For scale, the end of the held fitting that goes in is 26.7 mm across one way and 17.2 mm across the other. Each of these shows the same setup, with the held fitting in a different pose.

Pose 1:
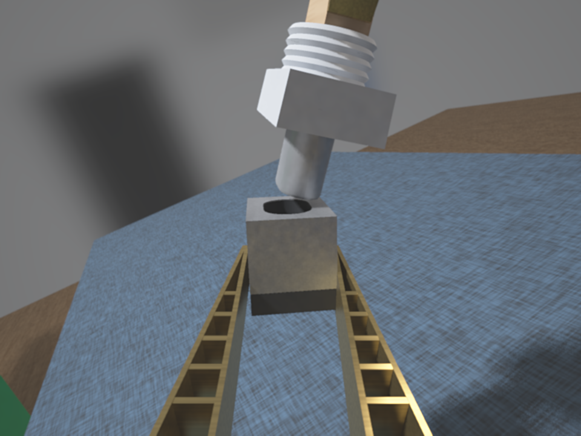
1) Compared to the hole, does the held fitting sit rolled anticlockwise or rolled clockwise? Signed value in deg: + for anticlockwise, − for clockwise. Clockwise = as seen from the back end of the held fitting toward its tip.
6
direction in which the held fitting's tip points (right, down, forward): [-0.22, 0.93, 0.30]

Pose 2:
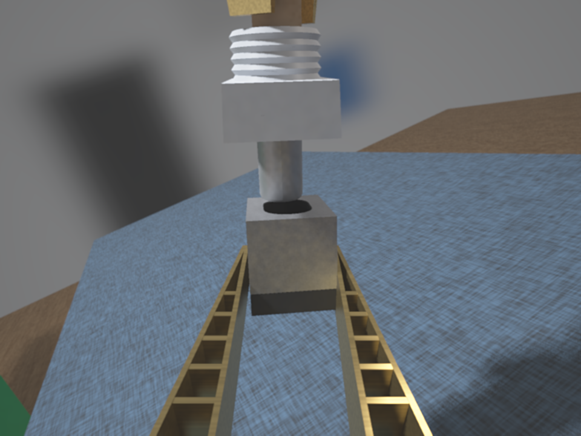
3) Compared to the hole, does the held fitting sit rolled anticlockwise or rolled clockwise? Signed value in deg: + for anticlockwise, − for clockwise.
-1
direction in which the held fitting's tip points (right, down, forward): [0.03, 0.93, 0.36]

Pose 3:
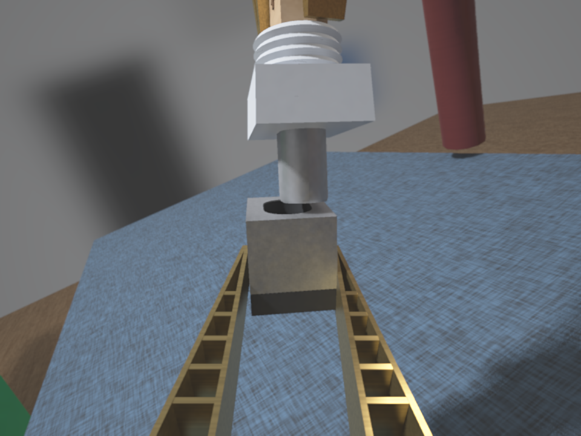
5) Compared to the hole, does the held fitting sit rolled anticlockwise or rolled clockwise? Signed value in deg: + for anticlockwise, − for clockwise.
4
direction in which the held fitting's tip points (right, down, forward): [0.04, 0.99, 0.11]

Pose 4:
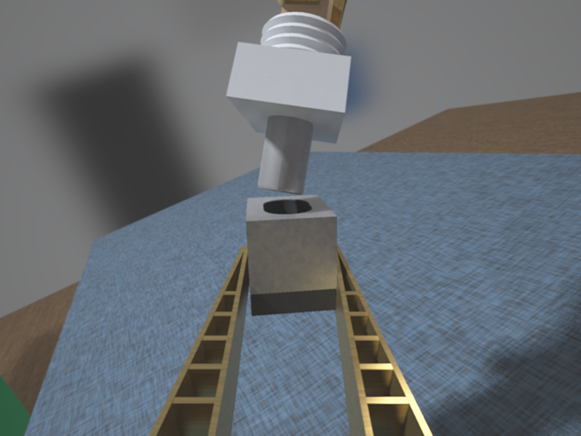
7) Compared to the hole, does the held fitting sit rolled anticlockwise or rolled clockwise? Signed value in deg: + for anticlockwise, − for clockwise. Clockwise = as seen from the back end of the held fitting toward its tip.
-11
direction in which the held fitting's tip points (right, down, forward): [-0.16, 0.99, 0.02]

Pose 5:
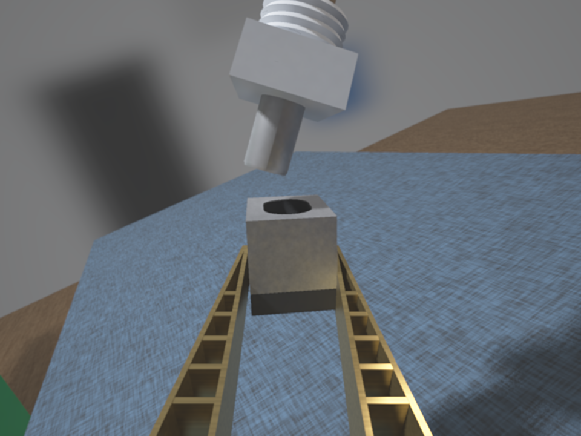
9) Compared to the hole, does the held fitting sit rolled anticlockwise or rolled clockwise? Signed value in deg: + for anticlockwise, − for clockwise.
-1
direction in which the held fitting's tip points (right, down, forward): [-0.27, 0.95, 0.14]

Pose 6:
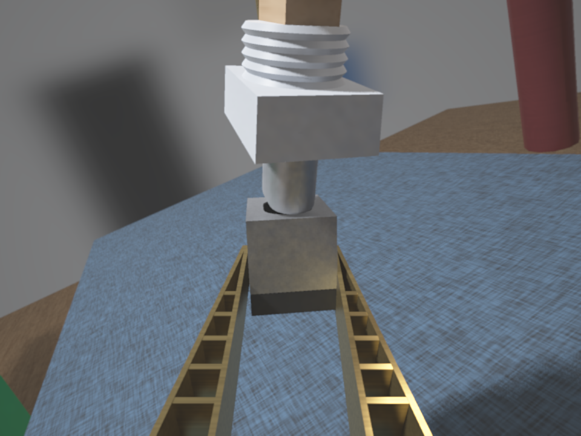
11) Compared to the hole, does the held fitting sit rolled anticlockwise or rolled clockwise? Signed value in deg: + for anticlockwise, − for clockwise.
11
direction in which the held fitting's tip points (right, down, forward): [-0.04, 0.88, 0.47]

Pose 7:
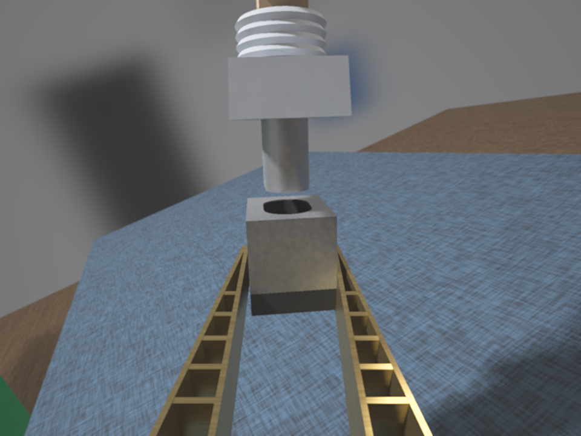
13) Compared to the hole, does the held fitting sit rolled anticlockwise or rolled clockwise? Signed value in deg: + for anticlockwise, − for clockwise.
0
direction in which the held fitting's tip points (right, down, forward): [0.03, 0.97, 0.23]

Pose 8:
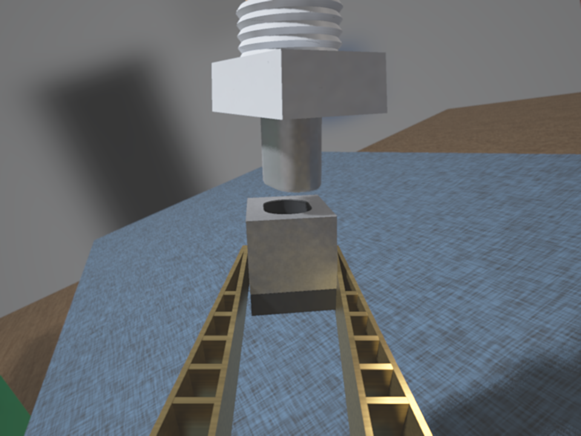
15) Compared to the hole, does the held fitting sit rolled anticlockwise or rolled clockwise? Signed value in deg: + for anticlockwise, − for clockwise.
24
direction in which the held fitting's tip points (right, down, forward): [0.02, 0.95, 0.31]
